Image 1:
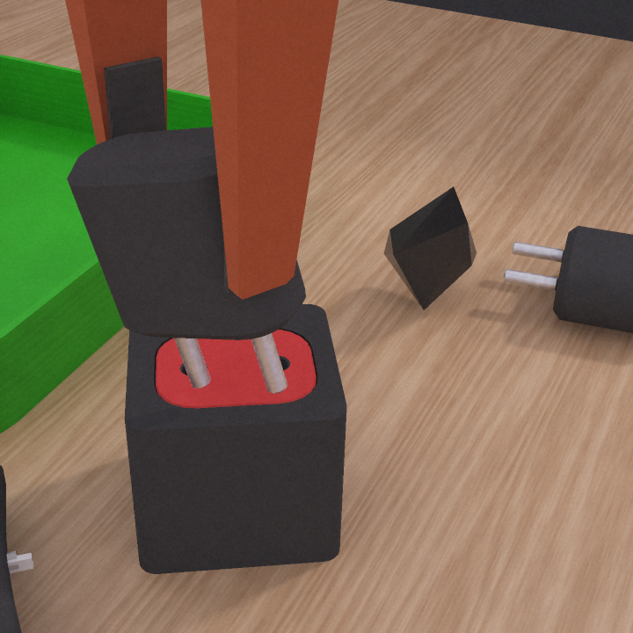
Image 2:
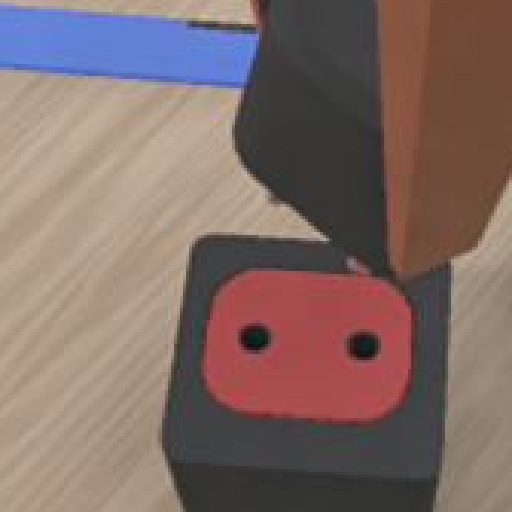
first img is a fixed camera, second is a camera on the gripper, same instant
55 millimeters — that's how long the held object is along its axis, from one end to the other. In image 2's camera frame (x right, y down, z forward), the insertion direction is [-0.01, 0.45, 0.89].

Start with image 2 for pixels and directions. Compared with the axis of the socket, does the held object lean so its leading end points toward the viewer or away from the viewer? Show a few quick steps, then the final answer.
Leading end at x=317, y=229
30 mm back along its center line: x=361, y=146
If it were straight, that would be at x=314, y=121
The difference has a component of 21.9 px toward the viewer
At about 5.25 px/mm, that's 21.9 / 5.25 = 4.2 mm
Its top leans asin(4.2 / 30) = 8° that way, so its leading end points away from the viewer
=> away
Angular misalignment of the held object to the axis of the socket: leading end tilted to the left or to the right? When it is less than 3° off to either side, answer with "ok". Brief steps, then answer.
Leading end at x=317, y=229
30 mm back along its center line: x=361, y=146
If it were straight, that would be at x=314, y=121
The difference has a component of 45.8 px to the right
At about 6.52 px/mm, that's 45.8 / 6.52 = 7.0 mm
Its top leans asin(7.0 / 30) = 13° that way, so its leading end points to the left
=> left
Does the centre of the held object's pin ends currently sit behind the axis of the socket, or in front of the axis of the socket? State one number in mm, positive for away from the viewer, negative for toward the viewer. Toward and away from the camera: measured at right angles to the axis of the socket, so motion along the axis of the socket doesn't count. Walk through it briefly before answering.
Image 2: leading end at x=317, y=229, socket at x=309, y=341
Image 1: leading end at x=239, y=386, socket at x=235, y=365
Let g be the gap along the axis, d the offset away from image 2's camera, and s the offset to the right in image 2
s ≈ 2.3 mm
In image 2 it looks 19.5 mm out along the axis: 0.47 g + 0.88 d - 0.01 s = 19.5
In image 1 it looks -4.4 mm out along the axis: 0.8 g - 0.59 d - 0.1 s = -4.4
Solving: g = 8.0 mm, d = 17.9 mm
=> 17.9
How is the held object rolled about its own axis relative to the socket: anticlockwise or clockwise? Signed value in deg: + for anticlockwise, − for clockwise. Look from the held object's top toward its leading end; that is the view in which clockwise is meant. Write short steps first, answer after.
Across its leading end, its midline runs from x=266, y=188 to x=368, y=271
Matched to the socket, that would run from x=253, y=216 to x=380, y=242
So it's rolled about 32° clockwise
=> -32
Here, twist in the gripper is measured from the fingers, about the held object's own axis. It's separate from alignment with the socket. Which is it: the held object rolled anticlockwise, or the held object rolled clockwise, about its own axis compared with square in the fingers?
anticlockwise
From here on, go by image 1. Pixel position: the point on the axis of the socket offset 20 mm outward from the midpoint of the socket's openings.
x=233, y=292
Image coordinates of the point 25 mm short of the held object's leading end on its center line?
x=204, y=283
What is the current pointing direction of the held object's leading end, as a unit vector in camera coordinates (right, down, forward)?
[0.24, 0.85, 0.47]
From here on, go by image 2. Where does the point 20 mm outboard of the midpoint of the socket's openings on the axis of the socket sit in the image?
x=306, y=282
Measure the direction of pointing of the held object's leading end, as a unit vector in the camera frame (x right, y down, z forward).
[-0.25, 0.32, 0.91]
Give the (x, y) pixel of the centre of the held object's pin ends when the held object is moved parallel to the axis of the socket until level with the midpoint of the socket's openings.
x=318, y=254
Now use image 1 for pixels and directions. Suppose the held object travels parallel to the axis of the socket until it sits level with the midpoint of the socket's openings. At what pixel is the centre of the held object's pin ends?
x=239, y=415
